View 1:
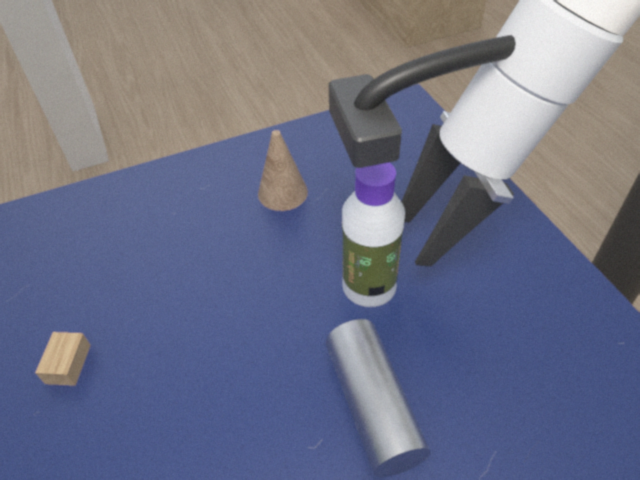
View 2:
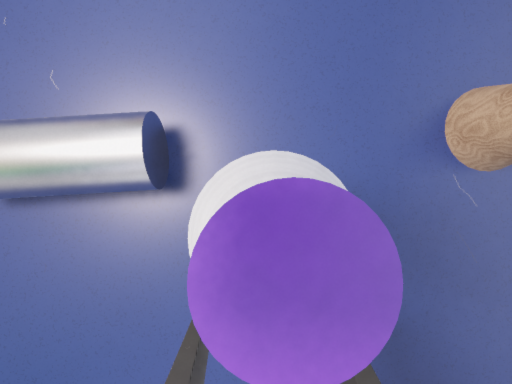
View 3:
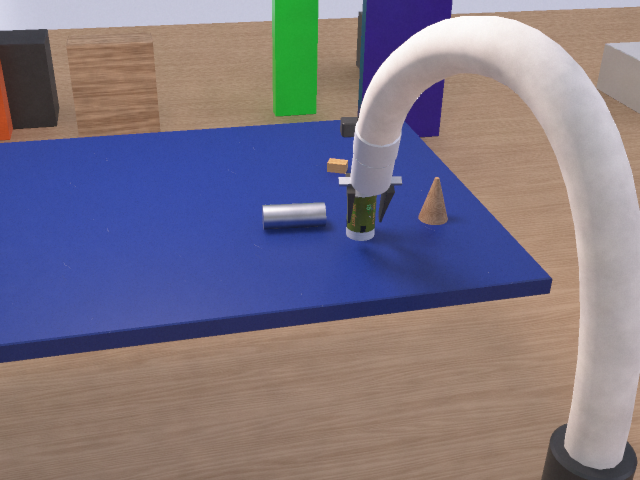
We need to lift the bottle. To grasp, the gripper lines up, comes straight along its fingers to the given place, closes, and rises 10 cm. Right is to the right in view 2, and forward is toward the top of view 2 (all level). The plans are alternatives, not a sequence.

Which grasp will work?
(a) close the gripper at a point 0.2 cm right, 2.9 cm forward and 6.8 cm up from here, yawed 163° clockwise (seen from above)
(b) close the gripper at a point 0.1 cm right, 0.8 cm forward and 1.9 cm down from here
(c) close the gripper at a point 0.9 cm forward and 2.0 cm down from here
(a)

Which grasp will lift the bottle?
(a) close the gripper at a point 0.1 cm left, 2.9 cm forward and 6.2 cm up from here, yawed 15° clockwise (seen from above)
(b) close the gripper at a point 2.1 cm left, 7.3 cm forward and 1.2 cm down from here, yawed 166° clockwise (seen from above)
(a)

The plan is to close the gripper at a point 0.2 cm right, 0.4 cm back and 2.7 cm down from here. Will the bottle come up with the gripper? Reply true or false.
false
